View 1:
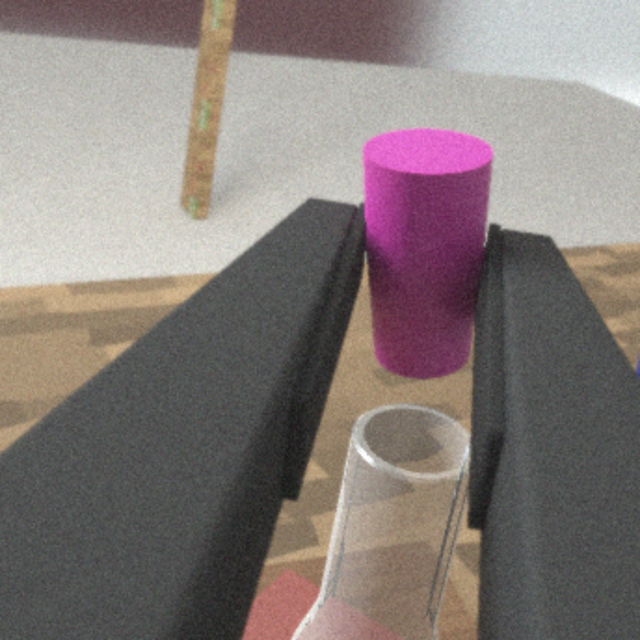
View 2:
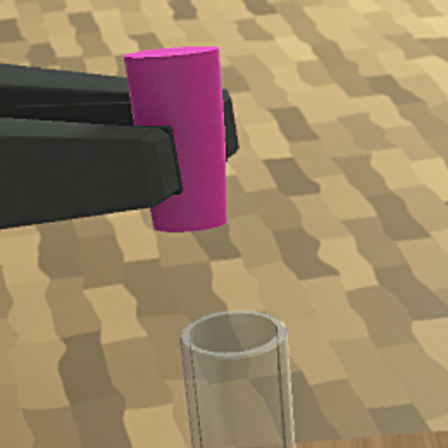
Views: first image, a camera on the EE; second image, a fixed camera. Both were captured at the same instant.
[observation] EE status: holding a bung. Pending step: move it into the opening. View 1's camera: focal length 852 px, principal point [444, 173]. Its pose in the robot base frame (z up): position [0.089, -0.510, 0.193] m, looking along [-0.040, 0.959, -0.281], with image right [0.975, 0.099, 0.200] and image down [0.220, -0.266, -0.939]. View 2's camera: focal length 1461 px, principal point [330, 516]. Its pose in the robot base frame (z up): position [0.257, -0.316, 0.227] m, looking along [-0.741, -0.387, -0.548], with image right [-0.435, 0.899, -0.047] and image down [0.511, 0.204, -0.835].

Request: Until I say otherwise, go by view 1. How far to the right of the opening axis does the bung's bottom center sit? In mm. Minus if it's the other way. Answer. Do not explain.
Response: -1.6

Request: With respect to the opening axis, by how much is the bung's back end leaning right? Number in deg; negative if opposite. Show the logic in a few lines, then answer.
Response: Bottom at [422, 350]
20 mm back along its center line: [427, 185]
If it were straight, that would be at [458, 183]
The difference has a component of 30.0 px left
At about 9.59 px/mm, that's 30.0 / 9.59 = 3.1 mm
Its back end leans asin(3.1 / 20) = 9° that way, so its bottom points right
Answer: -9

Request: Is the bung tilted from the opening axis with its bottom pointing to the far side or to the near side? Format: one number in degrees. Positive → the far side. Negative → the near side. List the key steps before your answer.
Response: If it were straight, the bung would be seen about 62° from end-on
It's seen about 56° from end-on
Its back end leans 62 - 56 = 6° to the near side, so its bottom points to the far side
Answer: 6

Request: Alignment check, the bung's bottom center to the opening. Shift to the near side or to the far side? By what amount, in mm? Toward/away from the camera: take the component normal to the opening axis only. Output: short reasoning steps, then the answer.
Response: View 1: bottom at [422, 350], opening at [416, 439]
View 2: bottom at [190, 224], opening at [233, 332]
Let g be the gap along the axis, d the offset away from view 1's camera, and s the offset to the right in view 1
s ≈ -1.6 mm
In view 1 it looks 9.3 mm out along the axis: 0.83 g + 0.55 d = 9.3
In view 2 it looks -4.7 mm across the axis (right is positive): 0.86 d - 0.51 s = -4.7
Solving: g = 15.5 mm, d = -6.4 mm
Answer: 6.4 mm to the far side

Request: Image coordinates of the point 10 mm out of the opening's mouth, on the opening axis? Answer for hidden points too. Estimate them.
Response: [432, 368]

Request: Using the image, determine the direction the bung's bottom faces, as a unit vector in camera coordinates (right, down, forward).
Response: [-0.04, 0.93, 0.37]

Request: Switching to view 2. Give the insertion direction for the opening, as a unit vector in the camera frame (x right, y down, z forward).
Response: [0.05, 0.83, 0.55]

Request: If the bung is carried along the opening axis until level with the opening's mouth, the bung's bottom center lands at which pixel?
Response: [200, 321]

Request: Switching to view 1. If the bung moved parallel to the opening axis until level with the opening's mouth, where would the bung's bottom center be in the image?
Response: [396, 467]

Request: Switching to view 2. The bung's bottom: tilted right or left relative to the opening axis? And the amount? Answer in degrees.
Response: 0 degrees
